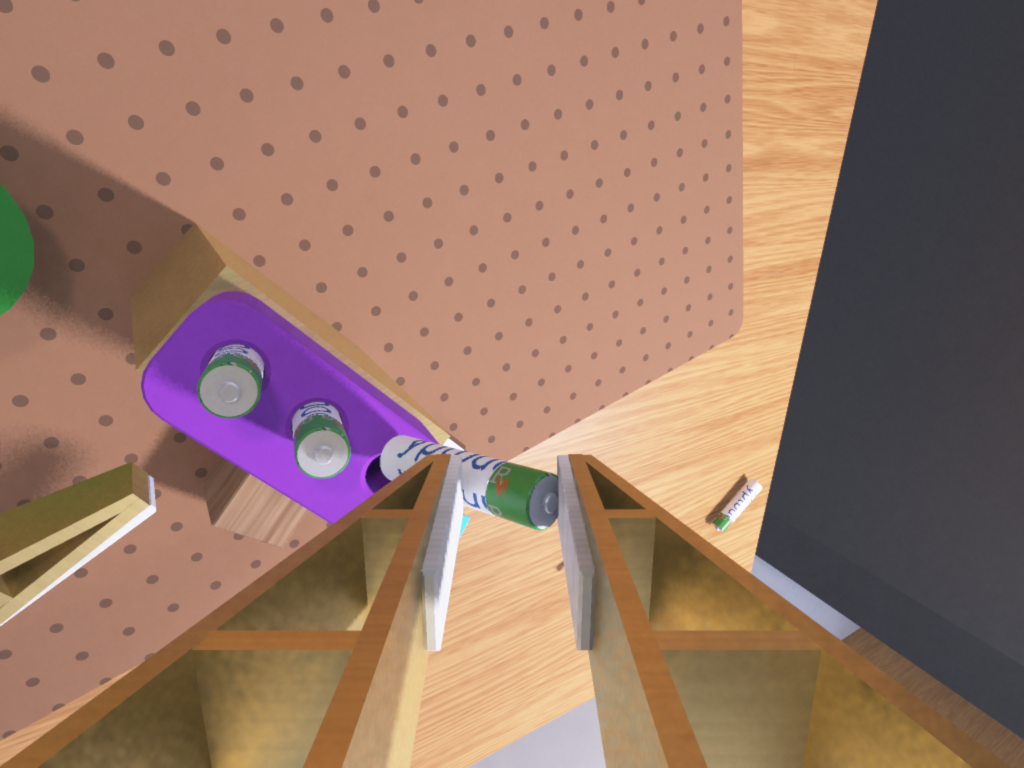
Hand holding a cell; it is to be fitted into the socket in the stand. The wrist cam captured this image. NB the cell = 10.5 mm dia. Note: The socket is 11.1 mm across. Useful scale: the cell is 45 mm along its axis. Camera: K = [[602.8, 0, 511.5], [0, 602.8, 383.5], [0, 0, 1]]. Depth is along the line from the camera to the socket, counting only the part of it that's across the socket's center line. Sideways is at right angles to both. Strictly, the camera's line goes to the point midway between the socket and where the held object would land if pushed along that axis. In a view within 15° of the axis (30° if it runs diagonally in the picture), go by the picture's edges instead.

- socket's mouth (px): (389, 476)
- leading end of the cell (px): (398, 457)
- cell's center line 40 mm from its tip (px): (530, 497)
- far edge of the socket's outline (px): (399, 495)
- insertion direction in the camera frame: [-0.35, -0.21, 0.91]
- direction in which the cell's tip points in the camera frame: [-0.73, -0.10, 0.68]
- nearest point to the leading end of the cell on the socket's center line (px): (393, 484)
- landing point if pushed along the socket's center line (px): (394, 451)

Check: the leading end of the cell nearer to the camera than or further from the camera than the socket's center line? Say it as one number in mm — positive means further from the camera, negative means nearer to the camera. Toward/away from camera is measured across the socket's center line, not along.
-5.2

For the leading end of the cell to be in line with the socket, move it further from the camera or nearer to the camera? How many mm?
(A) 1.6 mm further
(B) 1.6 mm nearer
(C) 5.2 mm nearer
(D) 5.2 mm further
D

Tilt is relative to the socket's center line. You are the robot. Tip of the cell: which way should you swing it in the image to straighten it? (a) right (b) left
a

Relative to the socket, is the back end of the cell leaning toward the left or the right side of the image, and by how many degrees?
Toward the right side, 25.5 degrees
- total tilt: 26.5°
